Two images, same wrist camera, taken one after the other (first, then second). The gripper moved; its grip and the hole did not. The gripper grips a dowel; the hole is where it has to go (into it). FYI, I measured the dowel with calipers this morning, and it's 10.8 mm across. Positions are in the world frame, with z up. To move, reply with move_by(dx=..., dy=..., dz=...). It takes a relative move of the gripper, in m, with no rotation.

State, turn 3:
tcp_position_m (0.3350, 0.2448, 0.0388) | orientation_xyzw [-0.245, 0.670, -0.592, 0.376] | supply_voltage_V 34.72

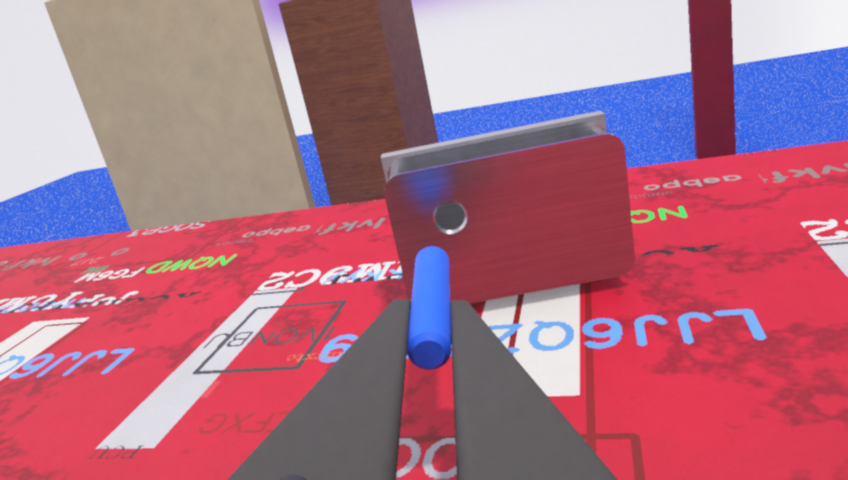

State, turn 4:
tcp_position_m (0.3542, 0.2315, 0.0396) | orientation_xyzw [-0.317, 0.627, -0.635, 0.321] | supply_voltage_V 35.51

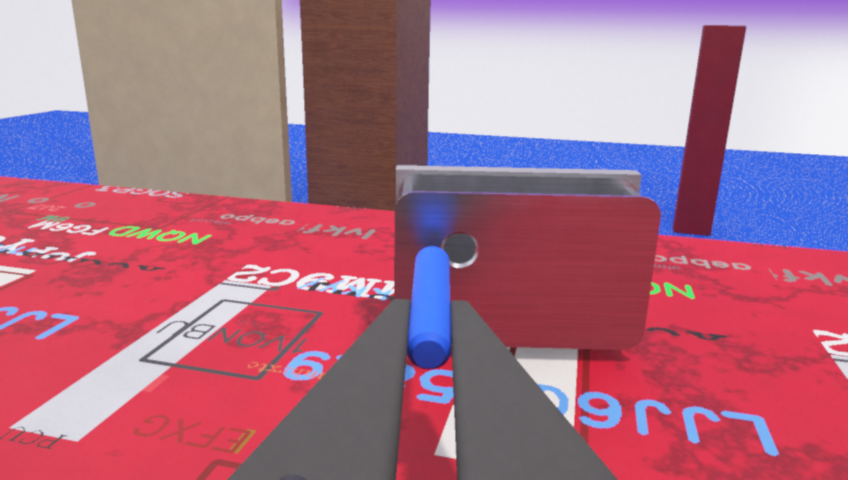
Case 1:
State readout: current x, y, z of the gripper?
(0.3542, 0.2315, 0.0396)
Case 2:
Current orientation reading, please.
[-0.317, 0.627, -0.635, 0.321]
